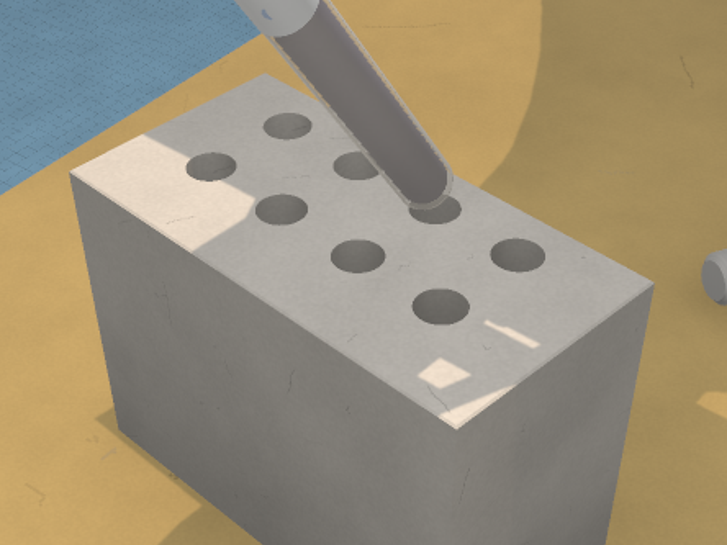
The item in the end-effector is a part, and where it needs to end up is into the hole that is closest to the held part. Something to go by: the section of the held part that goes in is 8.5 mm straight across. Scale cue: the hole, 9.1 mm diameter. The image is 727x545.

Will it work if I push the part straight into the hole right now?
Not yet. Swing the part's rear end 21 degrees right and 29 degrees away from the camera, pivoting on its leading end. Shift the part 3 mm right. Then guide it straight in.
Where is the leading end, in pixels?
(428, 185)
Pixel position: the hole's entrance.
(440, 306)
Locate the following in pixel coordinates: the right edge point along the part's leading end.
(452, 181)
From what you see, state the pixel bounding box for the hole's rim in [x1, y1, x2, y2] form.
[412, 288, 469, 325]
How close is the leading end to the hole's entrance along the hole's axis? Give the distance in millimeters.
23 mm
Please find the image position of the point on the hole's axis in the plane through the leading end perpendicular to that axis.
(446, 184)
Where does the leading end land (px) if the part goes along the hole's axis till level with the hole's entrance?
(424, 307)
